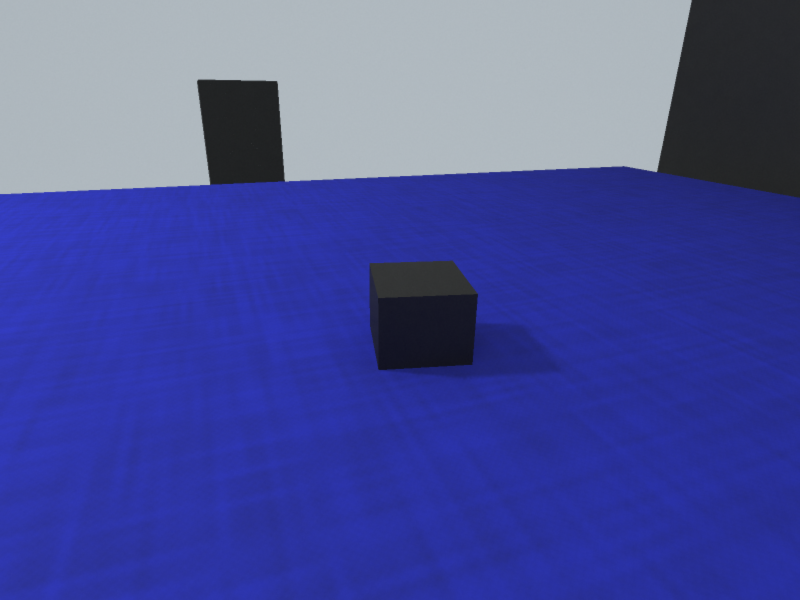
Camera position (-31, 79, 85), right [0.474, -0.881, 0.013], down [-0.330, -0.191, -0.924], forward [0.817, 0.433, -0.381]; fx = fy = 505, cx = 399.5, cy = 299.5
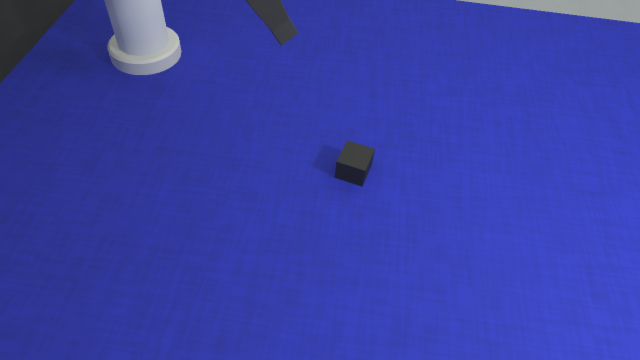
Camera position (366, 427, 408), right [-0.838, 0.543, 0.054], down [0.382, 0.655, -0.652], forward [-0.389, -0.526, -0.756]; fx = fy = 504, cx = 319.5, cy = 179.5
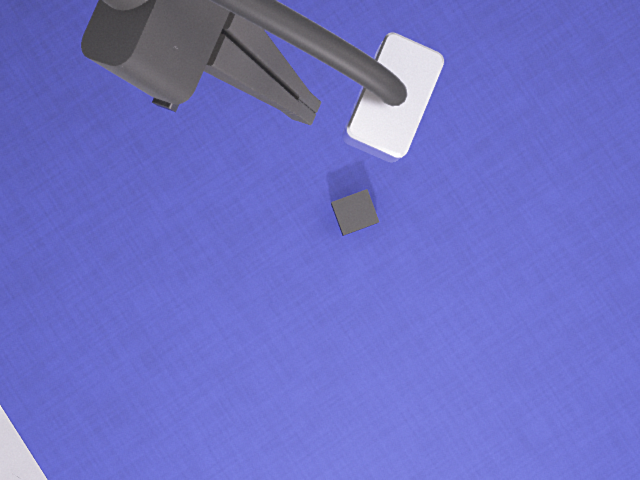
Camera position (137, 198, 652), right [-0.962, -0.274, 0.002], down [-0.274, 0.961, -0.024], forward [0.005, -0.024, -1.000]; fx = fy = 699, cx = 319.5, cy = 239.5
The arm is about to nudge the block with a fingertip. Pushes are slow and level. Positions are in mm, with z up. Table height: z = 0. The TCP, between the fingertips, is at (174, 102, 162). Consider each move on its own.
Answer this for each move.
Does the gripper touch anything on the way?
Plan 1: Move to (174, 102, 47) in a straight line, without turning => No.
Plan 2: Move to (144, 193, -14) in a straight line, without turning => Yes.
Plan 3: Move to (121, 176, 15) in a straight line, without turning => Yes.
